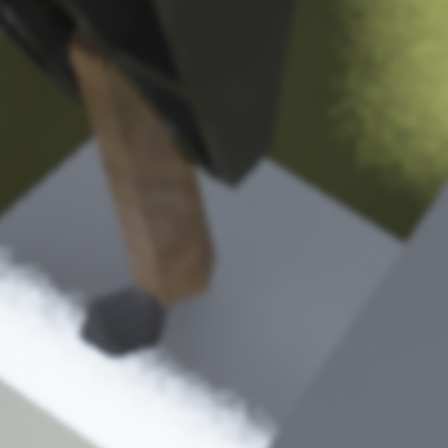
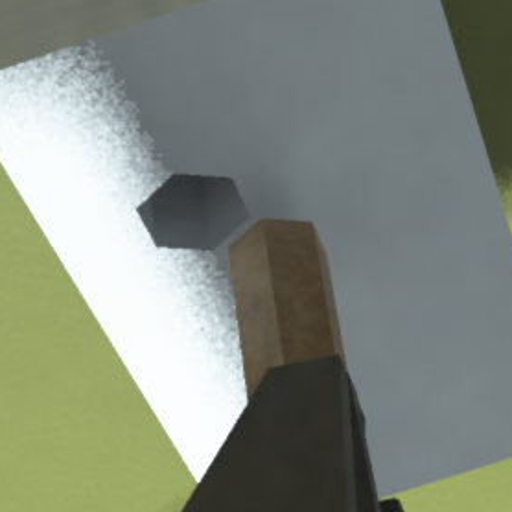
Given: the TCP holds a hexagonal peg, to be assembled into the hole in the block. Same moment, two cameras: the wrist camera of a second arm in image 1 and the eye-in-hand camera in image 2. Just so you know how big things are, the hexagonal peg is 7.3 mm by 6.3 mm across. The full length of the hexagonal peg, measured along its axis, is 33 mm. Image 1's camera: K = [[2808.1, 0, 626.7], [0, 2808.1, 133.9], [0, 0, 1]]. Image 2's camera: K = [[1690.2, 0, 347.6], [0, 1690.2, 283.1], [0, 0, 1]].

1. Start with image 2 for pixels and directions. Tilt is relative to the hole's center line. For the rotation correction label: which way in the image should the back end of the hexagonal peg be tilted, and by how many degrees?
Right, 2°
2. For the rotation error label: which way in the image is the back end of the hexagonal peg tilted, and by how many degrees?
Left, 2°
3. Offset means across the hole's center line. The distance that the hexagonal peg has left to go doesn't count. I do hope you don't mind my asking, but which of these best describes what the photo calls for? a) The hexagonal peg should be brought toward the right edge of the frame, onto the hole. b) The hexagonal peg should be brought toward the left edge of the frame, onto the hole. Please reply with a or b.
b
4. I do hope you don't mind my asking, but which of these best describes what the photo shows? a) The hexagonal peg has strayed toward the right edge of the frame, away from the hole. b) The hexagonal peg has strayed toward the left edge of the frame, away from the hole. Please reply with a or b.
a
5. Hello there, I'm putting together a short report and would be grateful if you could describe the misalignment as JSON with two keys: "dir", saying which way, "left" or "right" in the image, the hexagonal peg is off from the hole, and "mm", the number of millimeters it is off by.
{"dir": "right", "mm": 5.5}
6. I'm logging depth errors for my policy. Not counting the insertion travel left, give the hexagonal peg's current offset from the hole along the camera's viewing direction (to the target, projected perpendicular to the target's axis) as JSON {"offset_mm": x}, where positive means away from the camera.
{"offset_mm": 1.3}
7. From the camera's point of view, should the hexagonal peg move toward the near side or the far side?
Toward the near side.
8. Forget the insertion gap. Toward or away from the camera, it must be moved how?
Toward the camera
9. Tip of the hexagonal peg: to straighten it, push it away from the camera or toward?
Away
